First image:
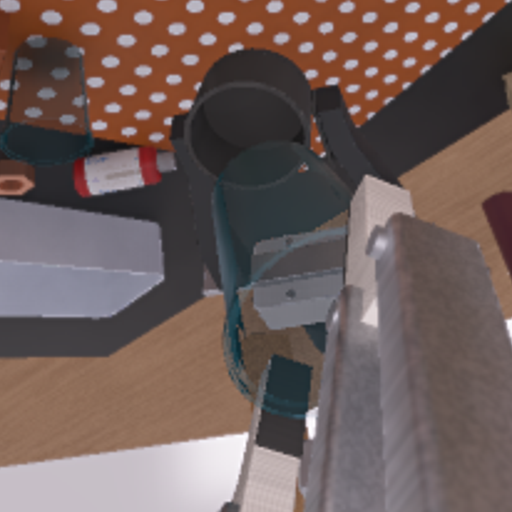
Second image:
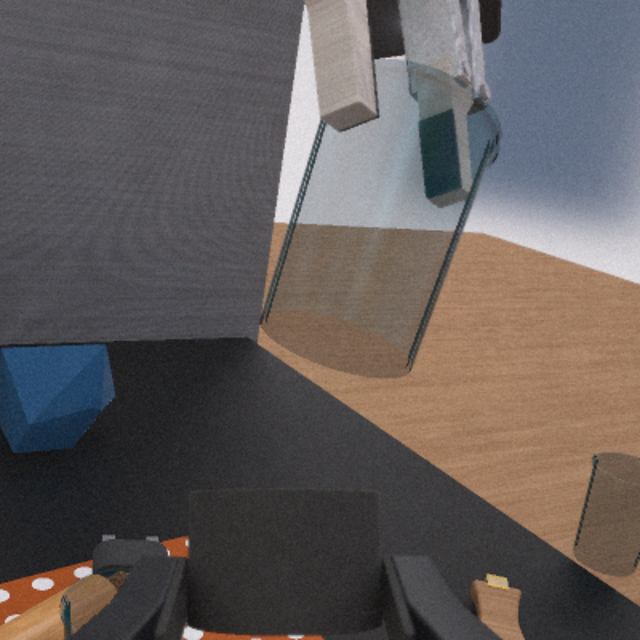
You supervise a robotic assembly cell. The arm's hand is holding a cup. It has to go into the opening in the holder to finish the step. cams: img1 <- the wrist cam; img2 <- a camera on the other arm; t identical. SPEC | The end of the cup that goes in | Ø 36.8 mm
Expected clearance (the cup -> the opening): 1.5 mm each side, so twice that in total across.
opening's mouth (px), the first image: (247, 138)
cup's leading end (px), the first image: (274, 198)
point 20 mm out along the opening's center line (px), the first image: (240, 170)
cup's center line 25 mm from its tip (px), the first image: (294, 240)
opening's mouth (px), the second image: (284, 492)
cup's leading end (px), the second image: (334, 346)
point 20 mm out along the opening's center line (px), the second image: (284, 406)
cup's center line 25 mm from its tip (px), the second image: (366, 251)
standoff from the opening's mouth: 34 mm
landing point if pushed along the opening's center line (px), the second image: (336, 491)
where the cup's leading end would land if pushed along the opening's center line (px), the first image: (282, 140)

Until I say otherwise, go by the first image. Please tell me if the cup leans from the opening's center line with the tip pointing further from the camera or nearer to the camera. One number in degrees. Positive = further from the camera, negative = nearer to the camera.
12.6

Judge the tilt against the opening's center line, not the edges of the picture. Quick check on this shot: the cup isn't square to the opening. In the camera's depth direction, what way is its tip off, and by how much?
Away from the camera, 12.6°

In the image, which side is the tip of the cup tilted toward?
Left

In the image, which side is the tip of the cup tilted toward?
Left

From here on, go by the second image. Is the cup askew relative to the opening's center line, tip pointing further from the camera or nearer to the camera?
nearer

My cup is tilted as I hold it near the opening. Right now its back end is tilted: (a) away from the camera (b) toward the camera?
a
